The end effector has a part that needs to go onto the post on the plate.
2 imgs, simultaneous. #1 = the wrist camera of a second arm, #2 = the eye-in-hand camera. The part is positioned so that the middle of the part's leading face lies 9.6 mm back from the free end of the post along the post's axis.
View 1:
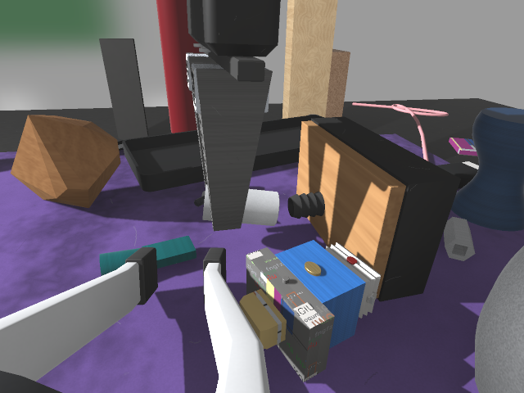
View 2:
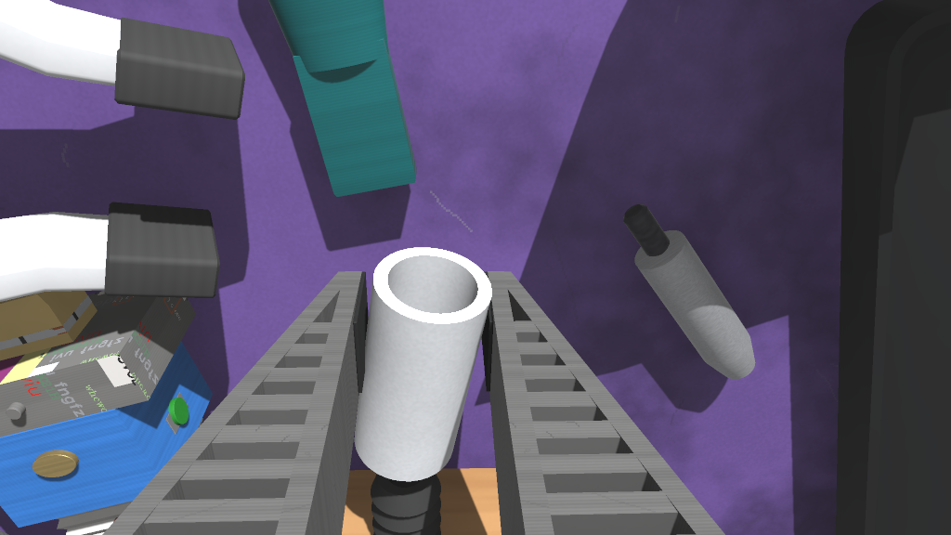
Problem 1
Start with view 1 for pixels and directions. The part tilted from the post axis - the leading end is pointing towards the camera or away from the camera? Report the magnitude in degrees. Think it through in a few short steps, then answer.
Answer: If it were straight, the part would be seen about 75° from end-on
It's seen about 78° from end-on
Its rear end leans 78 - 75 = 3° away from the camera, so its leading end points towards the camera
So: 3° towards
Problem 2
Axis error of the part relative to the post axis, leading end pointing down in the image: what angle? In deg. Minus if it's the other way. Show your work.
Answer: Leading end at (275, 208)
30 mm back along its center line: (225, 204)
If it were straight, that would be at (225, 214)
The difference has a component of 10.4 px up in the image
At about 1.72 px/mm, that's 10.4 / 1.72 = 6.0 mm
Its rear end leans asin(6.0 / 30) = 12° that way, so its leading end points down in the image
So: 12
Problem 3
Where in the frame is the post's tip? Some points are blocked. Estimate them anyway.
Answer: (290, 207)
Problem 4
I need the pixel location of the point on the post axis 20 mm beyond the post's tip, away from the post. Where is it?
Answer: (258, 210)
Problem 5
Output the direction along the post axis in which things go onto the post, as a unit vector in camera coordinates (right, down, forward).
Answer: [0.97, -0.10, 0.22]
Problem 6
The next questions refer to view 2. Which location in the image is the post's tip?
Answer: (405, 474)
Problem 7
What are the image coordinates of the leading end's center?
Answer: (404, 440)
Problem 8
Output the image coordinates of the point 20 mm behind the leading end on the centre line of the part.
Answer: (416, 373)
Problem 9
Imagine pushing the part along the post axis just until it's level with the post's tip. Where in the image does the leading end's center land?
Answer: (405, 473)
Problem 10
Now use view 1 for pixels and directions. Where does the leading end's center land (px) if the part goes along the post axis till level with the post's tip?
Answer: (290, 207)
